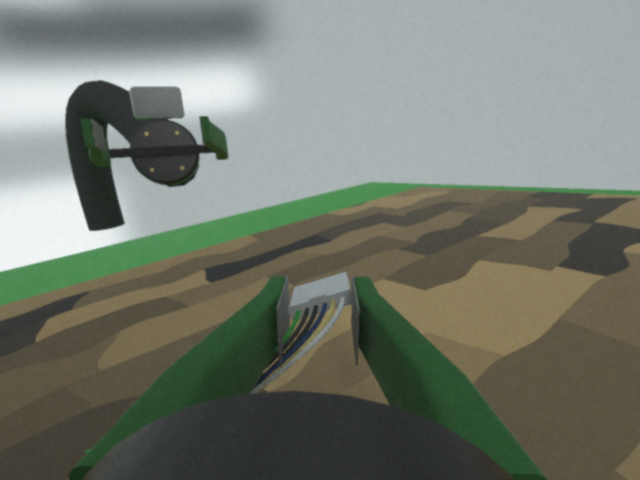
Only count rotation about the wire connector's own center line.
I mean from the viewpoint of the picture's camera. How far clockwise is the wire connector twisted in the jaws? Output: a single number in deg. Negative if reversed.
-18

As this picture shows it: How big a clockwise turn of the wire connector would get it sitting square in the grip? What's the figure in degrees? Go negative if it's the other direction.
18
